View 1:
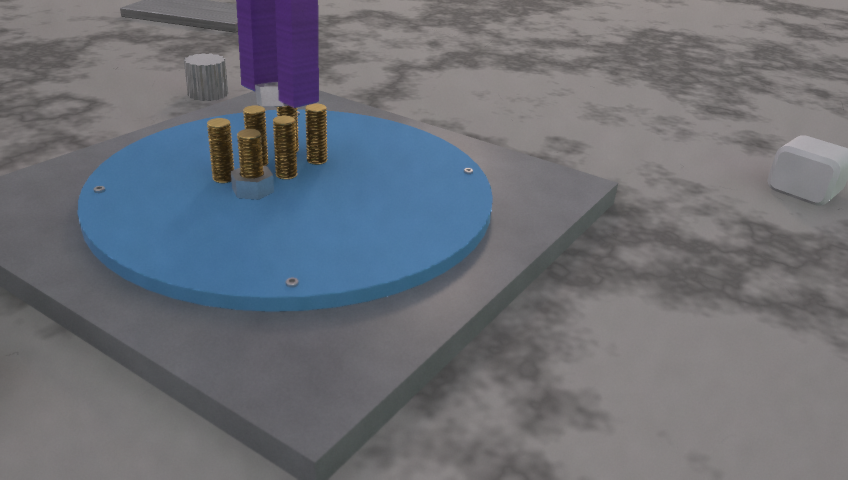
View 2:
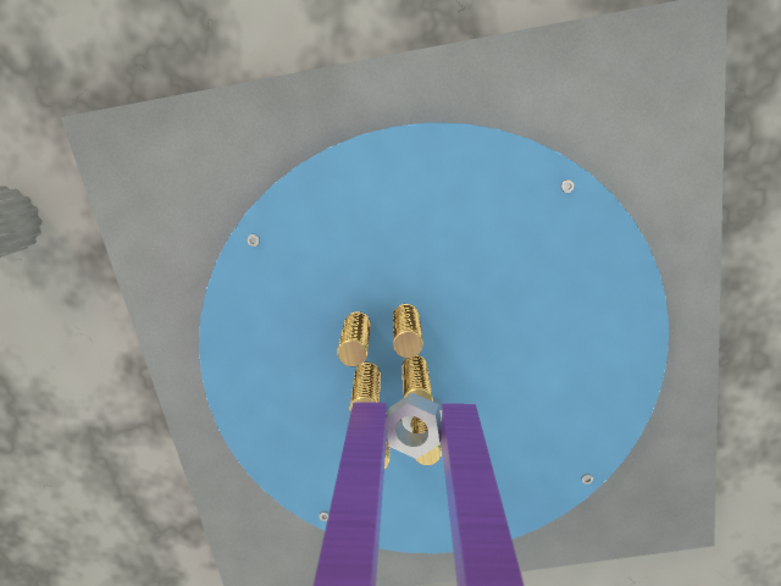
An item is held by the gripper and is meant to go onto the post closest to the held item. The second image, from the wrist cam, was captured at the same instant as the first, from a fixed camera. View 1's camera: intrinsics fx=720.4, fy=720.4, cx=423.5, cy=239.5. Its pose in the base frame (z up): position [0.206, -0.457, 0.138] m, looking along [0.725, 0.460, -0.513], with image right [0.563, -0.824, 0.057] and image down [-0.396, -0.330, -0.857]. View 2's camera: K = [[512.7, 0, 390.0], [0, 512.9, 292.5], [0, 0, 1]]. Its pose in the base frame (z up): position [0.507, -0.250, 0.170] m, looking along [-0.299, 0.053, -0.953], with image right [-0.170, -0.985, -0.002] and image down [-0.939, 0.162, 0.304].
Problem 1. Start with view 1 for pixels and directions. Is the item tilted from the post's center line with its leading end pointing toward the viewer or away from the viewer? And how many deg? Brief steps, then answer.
If it were straight, the item would be seen about 70° from end-on
It's seen about 82° from end-on
Its tail end leans 82 - 70 = 12° away from the viewer, so its leading end points toward the viewer
=> 12 degrees toward
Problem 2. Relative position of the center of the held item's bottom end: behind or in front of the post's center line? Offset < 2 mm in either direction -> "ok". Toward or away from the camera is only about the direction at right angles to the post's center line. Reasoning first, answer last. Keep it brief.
View 1: leading end at [278, 104], post at [284, 119]
View 2: leading end at [416, 418], post at [418, 401]
Let g be the gap along the axis, d the offset away from view 1's camera, and s the offset to the right in view 1
s ≈ -2.3 mm
In view 1 it looks 6.6 mm out along the axis: 0.93 g + 0.37 d = 6.6
In view 2 it looks 5.4 mm out along the axis: 0.5 g - 0.57 d - 0.65 s = 5.4
Solving: g = 7.3 mm, d = -0.5 mm
=> ok
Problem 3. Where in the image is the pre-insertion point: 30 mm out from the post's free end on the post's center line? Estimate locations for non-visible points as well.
[280, 51]
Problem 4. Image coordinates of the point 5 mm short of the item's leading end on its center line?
[276, 92]
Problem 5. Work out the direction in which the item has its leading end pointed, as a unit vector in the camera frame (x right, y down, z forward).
[0.04, 0.94, 0.33]
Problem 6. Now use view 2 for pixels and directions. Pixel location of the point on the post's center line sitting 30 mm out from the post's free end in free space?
[423, 456]
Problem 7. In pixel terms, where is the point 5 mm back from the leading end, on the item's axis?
[413, 426]
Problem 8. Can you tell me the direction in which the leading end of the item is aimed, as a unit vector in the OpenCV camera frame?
[0.21, -0.22, 0.95]
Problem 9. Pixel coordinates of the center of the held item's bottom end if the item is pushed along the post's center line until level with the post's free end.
[415, 407]
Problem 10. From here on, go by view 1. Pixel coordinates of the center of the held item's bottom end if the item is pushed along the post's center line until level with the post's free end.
[278, 119]
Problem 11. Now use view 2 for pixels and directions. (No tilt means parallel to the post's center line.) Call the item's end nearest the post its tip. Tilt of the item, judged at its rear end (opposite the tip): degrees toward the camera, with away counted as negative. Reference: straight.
6°
